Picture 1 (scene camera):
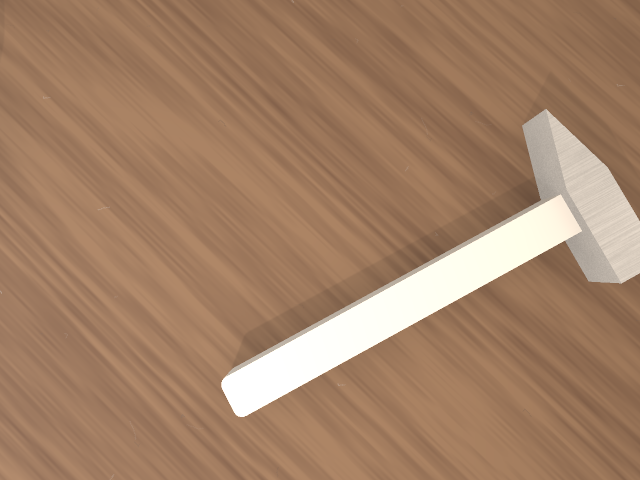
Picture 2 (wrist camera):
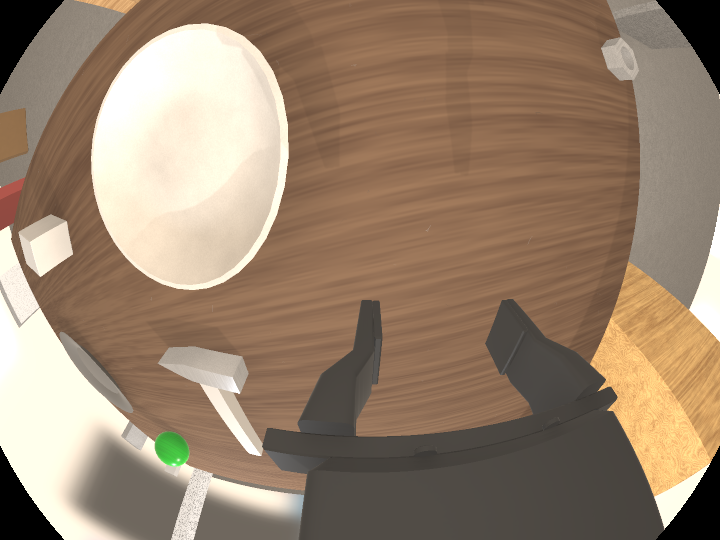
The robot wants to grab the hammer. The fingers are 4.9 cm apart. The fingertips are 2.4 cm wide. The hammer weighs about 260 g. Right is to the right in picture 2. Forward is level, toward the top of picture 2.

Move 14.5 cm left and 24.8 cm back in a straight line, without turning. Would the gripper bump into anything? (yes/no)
no
